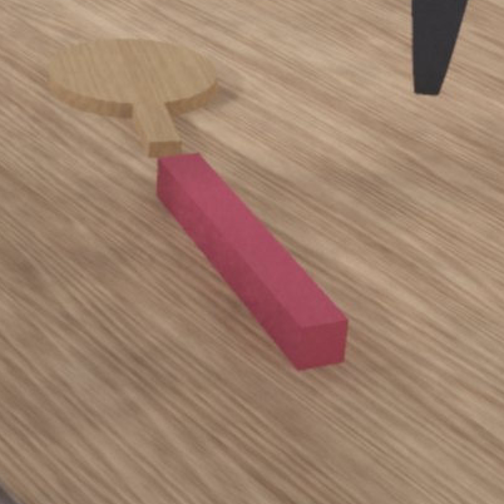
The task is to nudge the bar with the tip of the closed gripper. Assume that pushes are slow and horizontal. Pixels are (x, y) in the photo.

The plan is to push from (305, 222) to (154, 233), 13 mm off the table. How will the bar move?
It slides, and turns counterclockwise by about 30° (seen from above).
